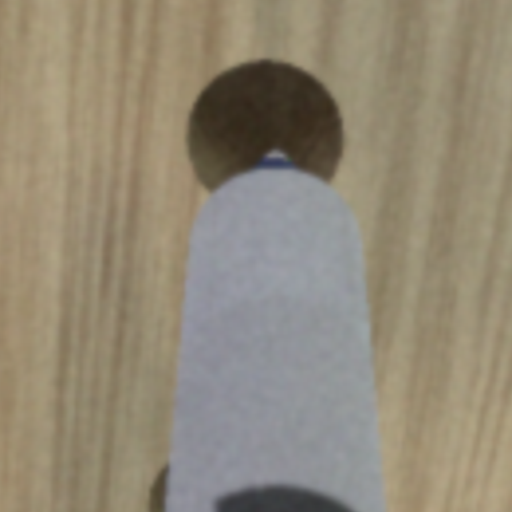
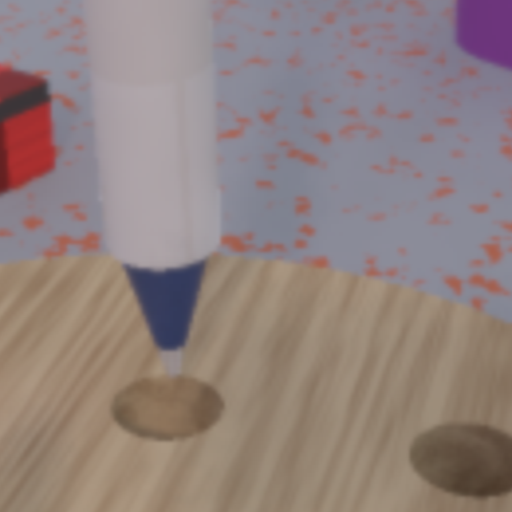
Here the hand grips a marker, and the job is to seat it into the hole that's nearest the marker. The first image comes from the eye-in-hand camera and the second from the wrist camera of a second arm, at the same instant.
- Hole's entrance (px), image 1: (265, 139)
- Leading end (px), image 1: (275, 158)
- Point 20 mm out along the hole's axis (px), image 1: (266, 209)
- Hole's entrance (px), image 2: (167, 406)
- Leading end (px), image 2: (172, 373)
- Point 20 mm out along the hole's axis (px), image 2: (162, 276)
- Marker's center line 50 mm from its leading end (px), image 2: (148, 24)
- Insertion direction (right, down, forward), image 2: [0.04, 0.91, 0.42]
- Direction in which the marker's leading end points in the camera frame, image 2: [0.06, 0.88, 0.47]
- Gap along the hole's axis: 5.4 mm
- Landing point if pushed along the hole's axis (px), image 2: (174, 407)
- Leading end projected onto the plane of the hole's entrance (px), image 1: (275, 140)

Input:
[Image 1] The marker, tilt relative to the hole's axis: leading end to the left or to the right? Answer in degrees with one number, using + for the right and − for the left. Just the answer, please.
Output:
1

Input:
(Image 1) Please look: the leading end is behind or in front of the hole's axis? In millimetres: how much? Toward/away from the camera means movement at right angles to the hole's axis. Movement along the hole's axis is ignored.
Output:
Behind, 0.2 mm

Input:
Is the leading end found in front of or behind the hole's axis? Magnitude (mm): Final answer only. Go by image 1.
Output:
Behind, 0.2 mm

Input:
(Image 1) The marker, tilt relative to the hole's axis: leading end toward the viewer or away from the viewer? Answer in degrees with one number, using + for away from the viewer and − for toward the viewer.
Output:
-3

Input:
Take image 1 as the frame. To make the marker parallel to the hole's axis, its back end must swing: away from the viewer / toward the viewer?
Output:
Toward

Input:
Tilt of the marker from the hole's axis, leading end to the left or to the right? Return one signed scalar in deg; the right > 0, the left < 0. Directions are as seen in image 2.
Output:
1
